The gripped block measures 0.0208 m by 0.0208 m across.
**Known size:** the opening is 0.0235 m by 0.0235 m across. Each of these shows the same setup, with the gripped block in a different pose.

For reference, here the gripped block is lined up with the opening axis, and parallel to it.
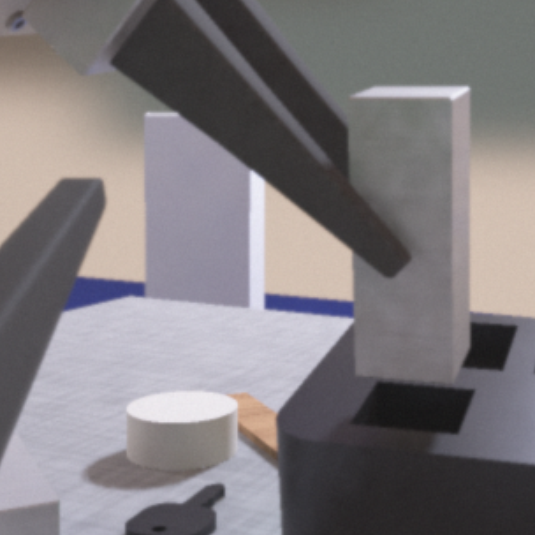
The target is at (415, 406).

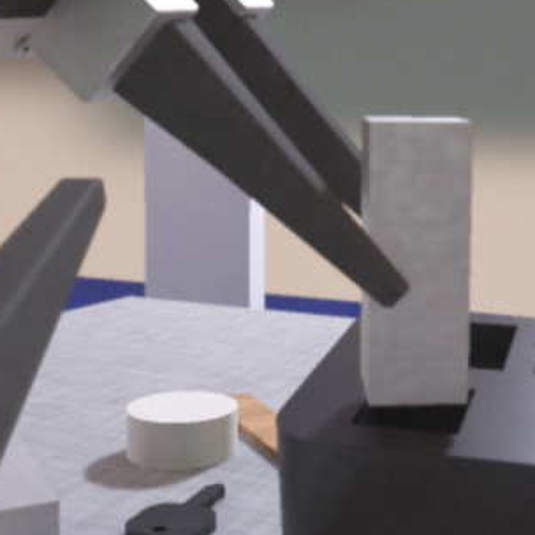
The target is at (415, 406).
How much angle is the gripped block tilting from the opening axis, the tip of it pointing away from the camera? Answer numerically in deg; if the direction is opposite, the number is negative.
-5.0

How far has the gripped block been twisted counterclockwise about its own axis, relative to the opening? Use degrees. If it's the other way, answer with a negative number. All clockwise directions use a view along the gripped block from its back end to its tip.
20.1

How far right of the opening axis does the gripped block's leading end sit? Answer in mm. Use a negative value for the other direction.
-1

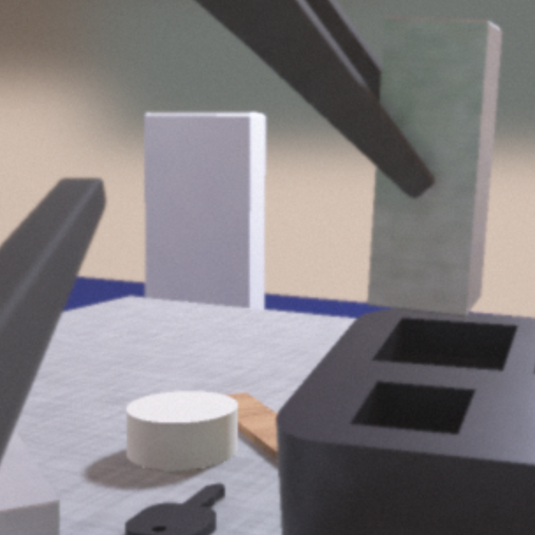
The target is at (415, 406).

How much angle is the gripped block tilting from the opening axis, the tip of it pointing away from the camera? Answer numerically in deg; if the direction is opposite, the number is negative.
-6.1

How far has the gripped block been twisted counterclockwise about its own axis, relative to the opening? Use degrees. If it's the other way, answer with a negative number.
0.0

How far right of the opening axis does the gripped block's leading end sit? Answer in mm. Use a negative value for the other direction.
3

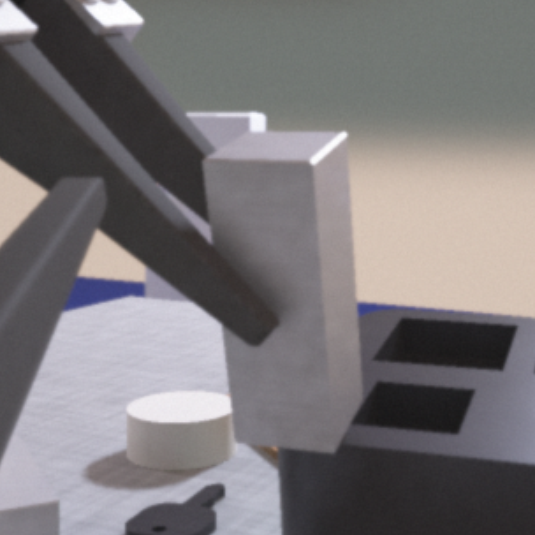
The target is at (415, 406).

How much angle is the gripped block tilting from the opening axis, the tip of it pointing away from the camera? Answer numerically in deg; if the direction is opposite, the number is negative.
5.8

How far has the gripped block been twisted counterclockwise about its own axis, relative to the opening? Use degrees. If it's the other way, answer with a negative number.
0.0

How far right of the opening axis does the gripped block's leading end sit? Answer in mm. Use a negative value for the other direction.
-24
